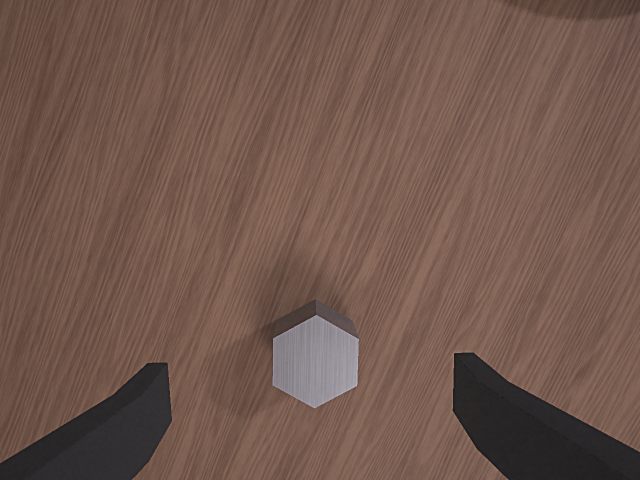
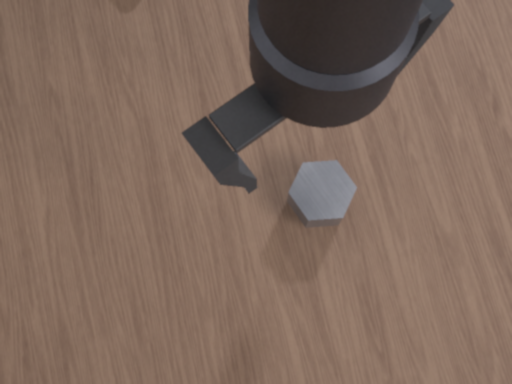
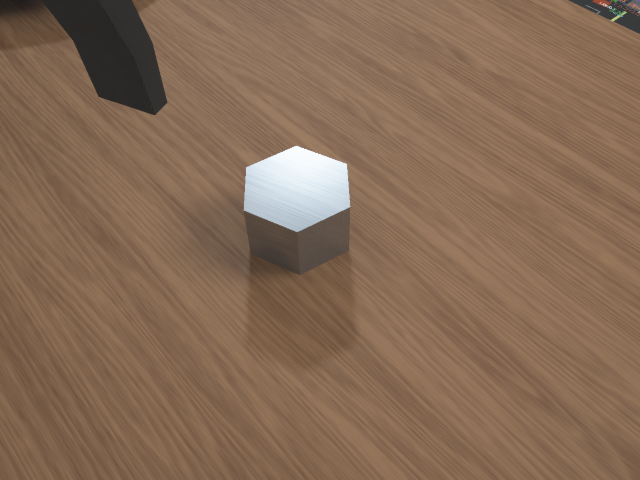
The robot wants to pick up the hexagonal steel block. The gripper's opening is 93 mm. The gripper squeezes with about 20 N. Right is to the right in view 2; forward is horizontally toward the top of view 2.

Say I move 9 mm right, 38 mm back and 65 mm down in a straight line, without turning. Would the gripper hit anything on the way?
No.
